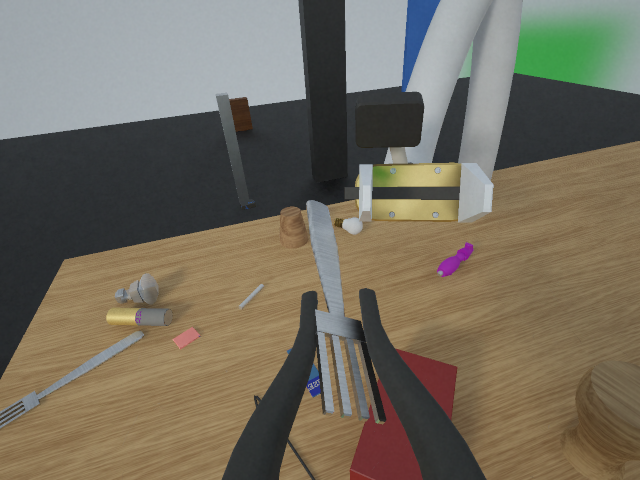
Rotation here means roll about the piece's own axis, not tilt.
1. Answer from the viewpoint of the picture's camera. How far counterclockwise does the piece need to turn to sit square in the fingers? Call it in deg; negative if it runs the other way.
27

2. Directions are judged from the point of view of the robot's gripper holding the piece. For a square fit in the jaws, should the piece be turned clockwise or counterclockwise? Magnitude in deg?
counterclockwise, 27 deg

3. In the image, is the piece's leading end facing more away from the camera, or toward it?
away

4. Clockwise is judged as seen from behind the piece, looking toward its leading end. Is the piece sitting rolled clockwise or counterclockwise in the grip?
clockwise

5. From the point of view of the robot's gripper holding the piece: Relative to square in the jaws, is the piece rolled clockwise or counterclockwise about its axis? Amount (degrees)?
clockwise, 27 deg
